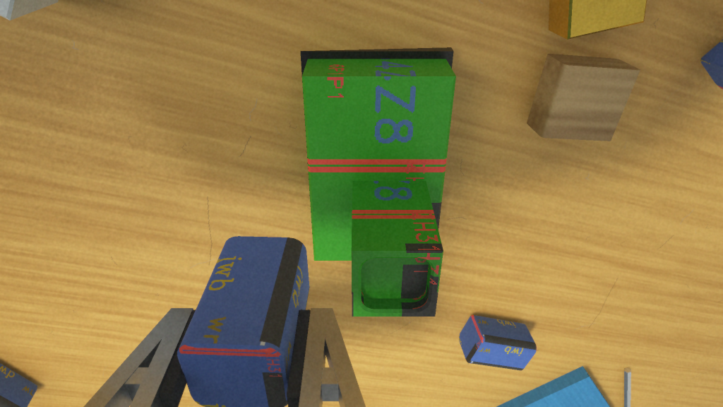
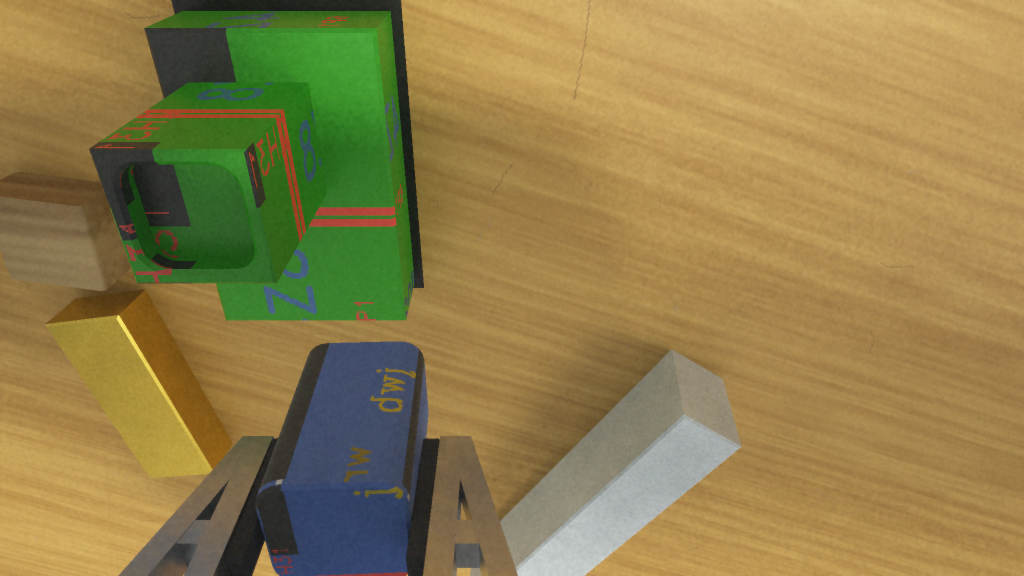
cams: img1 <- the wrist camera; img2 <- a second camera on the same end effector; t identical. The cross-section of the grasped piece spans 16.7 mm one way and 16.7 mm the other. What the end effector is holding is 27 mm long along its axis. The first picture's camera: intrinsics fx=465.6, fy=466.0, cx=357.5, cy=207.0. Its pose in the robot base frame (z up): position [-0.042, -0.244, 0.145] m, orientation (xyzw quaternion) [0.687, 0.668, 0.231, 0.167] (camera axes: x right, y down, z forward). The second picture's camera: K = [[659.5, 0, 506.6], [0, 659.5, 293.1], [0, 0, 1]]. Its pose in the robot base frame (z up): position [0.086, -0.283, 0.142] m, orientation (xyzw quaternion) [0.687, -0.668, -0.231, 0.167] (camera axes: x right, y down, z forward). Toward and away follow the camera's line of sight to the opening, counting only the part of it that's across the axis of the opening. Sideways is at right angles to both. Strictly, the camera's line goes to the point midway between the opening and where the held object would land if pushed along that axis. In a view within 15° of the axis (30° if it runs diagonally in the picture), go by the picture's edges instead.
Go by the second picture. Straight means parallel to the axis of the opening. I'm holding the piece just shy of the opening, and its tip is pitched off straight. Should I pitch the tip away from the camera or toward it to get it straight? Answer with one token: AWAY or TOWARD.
TOWARD
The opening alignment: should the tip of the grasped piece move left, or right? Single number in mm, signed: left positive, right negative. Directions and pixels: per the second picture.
34
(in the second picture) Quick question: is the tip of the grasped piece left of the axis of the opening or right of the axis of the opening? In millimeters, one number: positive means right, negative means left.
34
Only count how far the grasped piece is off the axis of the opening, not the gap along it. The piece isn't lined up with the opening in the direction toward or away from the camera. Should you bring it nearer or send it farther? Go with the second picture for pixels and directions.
Nearer
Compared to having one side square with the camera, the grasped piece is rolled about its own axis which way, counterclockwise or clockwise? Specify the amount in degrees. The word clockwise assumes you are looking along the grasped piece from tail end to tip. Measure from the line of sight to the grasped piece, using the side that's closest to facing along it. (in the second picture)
15° counterclockwise
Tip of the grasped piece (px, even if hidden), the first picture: [268, 267]
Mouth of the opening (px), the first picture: [395, 286]
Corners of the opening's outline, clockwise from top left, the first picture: [361, 259], [432, 259], [427, 311], [361, 311]
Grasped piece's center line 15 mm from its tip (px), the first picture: [252, 322]
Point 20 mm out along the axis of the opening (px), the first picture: [401, 347]
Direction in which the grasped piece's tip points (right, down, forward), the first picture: [0.04, -0.57, 0.82]
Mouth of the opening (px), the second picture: [187, 221]
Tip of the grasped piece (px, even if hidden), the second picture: [370, 386]
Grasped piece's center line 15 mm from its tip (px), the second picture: [354, 460]
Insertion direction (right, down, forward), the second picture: [0.00, -0.54, 0.84]
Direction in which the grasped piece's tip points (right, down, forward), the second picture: [-0.04, -0.51, 0.86]
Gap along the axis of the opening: 16 mm
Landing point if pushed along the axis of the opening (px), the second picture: [386, 325]
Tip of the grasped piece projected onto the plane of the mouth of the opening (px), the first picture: [279, 224]
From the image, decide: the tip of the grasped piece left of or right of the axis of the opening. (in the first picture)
Left
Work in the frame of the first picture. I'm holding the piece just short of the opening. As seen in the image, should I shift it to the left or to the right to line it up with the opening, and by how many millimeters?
To the right, 30 mm
